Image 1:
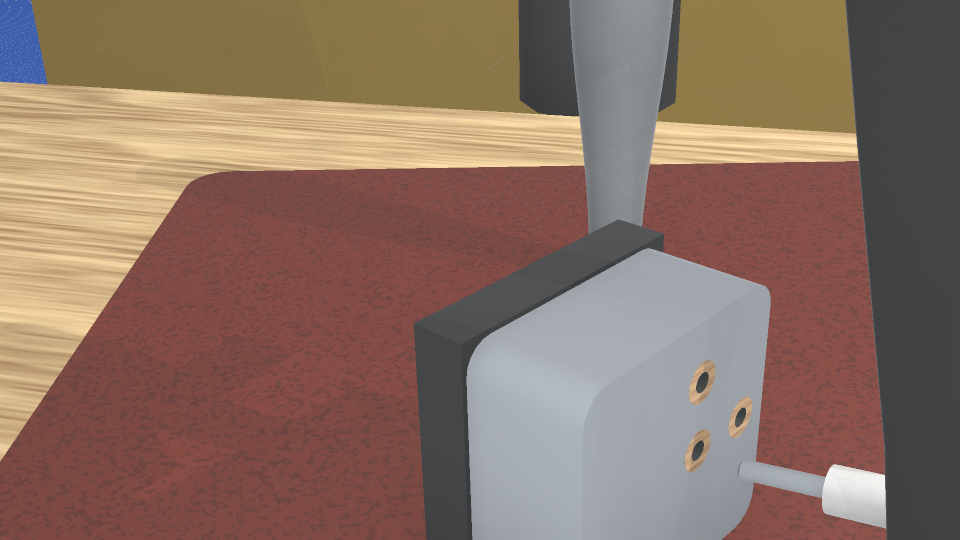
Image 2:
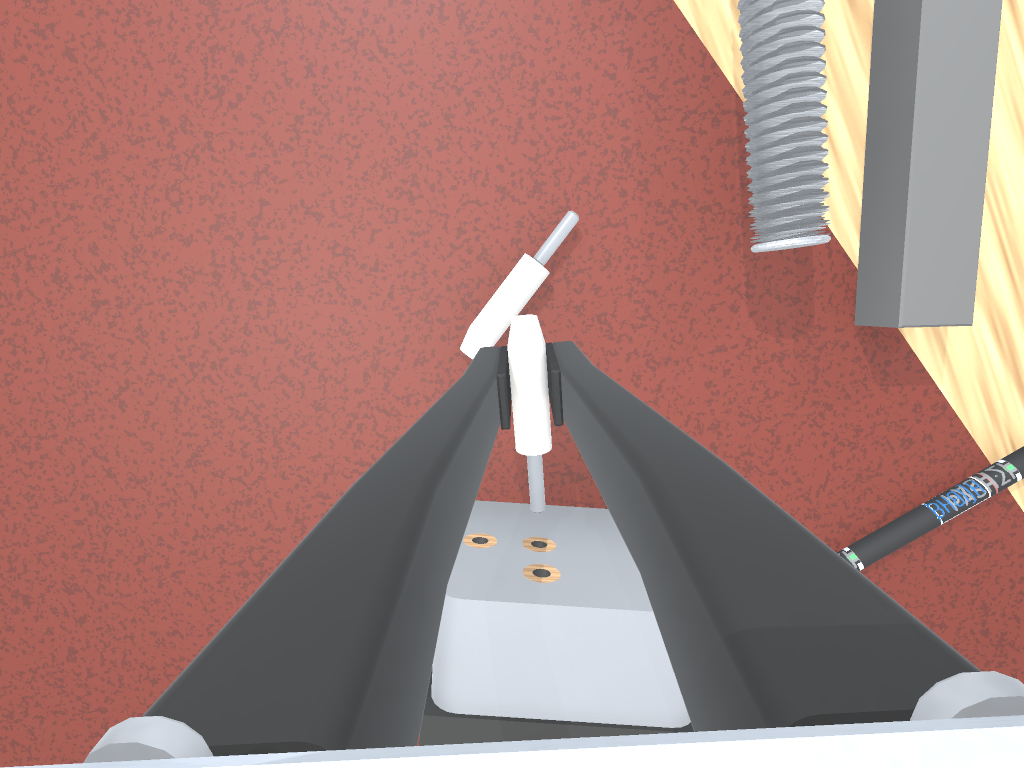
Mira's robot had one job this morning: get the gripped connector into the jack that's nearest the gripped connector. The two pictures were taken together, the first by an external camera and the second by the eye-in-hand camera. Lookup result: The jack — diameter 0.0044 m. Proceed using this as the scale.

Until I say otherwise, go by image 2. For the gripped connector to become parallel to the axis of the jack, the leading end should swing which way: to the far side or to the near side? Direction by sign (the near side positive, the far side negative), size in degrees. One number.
8

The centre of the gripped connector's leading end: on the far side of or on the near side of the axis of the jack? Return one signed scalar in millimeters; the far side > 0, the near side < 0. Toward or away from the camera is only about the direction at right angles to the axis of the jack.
0.4

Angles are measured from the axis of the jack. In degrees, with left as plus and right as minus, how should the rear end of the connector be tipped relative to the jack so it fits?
-7°

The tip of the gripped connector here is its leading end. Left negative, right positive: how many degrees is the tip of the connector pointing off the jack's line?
7°

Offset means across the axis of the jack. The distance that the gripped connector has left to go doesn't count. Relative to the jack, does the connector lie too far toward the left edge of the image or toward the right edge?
It lies too far toward the left edge.

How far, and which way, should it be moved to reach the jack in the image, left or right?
0.9 mm right
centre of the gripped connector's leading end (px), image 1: [740, 468]
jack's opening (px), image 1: [697, 450]
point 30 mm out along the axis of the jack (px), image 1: [835, 512]
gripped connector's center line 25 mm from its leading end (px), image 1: [868, 497]
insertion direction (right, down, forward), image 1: [-0.73, -0.28, 0.62]
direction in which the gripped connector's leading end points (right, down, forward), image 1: [-0.81, -0.11, 0.58]
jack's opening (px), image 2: [539, 544]
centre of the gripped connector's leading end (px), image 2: [538, 510]
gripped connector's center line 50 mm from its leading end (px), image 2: [525, 326]
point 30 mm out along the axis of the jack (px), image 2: [547, 436]
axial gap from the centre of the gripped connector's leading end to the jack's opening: 9.4 mm
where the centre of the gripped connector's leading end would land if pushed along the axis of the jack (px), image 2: [535, 543]
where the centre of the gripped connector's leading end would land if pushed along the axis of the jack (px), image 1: [699, 450]

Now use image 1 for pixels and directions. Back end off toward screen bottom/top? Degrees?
Toward screen top, 11°

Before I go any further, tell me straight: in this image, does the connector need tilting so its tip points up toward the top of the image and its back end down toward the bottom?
Yes

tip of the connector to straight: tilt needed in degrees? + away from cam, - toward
+2°
